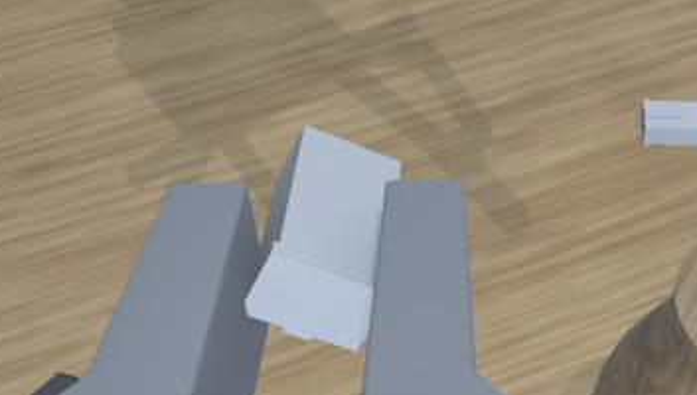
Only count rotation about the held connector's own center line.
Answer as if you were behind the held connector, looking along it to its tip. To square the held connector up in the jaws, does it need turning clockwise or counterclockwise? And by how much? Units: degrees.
28 degrees counterclockwise
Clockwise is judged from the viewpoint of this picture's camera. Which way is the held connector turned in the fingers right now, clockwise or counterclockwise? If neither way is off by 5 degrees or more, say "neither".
clockwise
